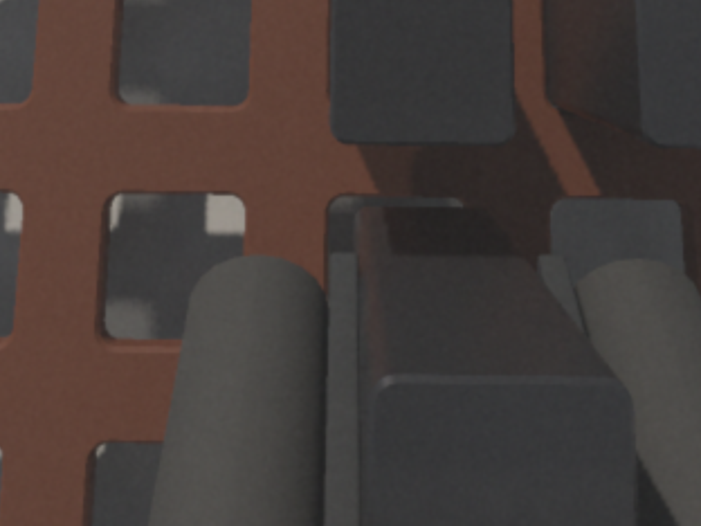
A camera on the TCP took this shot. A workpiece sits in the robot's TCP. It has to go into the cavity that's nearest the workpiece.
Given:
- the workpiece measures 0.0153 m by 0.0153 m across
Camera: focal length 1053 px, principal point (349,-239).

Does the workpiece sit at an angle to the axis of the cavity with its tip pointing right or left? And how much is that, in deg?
left, 0.2 deg
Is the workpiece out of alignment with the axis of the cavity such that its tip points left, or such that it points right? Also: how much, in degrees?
left, 0.2 deg
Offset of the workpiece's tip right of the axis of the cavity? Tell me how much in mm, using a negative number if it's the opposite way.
2.5
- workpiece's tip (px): (424,282)
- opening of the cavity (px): (397,272)
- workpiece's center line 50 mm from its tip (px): (487,478)
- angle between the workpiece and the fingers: 30.7 deg
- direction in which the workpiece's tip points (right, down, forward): [-0.01, 0.24, 0.97]
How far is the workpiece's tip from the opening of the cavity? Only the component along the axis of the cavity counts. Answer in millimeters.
Hard to tell from nearly end-on: roughly 0 to 12 mm. A side view would settle it.
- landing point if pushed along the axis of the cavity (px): (419,268)
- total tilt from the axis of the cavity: 0.2 deg
